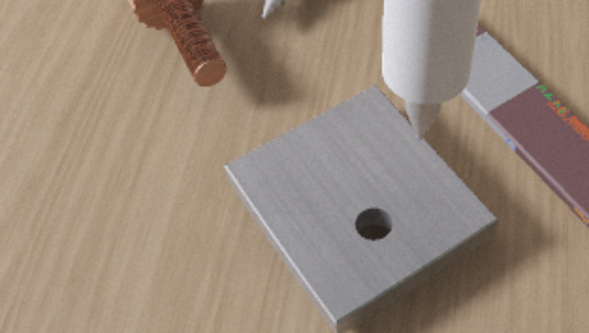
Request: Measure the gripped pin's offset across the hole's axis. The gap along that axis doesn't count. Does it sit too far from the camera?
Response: No.
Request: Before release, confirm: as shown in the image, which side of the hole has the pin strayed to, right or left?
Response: Right
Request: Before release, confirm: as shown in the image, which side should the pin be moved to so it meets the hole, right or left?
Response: Left
